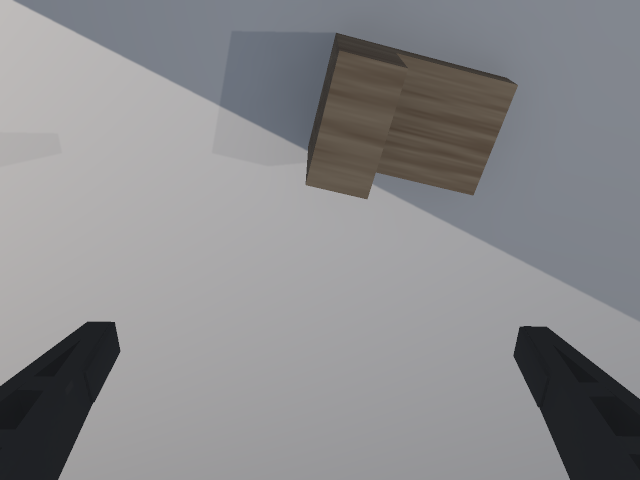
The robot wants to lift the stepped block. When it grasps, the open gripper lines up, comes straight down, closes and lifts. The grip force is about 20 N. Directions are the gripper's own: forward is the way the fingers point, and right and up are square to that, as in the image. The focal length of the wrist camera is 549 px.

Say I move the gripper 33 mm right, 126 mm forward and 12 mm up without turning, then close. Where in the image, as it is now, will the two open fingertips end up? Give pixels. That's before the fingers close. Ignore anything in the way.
(304, 117) and (505, 119)

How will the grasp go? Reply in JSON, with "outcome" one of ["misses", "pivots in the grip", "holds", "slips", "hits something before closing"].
{"outcome": "holds"}
